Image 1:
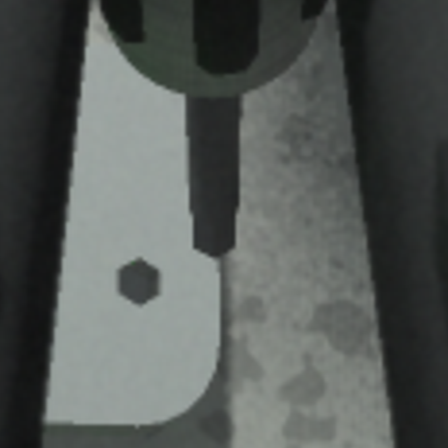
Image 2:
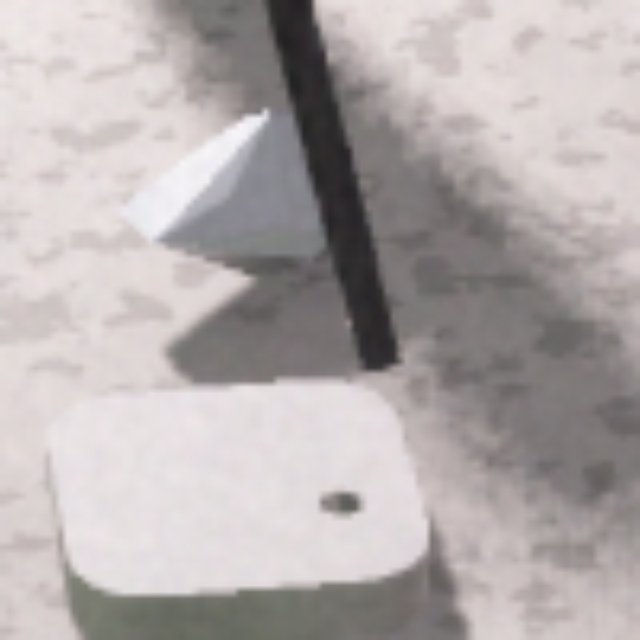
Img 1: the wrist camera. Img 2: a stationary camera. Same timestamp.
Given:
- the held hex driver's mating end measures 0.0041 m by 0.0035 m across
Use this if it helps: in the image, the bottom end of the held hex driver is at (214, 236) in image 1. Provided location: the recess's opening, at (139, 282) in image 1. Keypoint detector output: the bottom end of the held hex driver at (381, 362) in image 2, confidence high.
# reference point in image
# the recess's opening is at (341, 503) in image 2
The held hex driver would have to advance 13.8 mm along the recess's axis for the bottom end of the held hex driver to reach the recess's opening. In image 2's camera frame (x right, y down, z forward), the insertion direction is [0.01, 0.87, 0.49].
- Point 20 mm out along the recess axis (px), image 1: (185, 233)
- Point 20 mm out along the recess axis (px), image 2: (341, 312)
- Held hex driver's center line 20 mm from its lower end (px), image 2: (331, 169)
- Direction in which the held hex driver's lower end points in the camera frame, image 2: [0.23, 0.86, 0.46]
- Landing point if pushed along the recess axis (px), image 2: (380, 493)
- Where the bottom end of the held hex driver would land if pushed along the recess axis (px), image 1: (181, 270)

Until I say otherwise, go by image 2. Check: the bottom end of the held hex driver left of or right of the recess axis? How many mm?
3.6 mm right

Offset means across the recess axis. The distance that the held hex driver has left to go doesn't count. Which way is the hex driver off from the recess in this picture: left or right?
right

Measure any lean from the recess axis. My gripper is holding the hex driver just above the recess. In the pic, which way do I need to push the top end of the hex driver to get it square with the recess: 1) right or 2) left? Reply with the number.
1

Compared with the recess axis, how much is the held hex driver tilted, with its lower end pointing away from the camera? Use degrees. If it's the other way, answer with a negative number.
-1

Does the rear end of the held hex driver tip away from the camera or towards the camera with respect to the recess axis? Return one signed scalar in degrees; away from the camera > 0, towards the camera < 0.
1

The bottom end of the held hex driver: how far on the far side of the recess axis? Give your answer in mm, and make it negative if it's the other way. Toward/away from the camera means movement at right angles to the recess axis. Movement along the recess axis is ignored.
1.7

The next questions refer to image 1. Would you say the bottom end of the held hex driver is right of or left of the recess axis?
Right

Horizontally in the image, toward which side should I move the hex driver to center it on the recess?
The left.
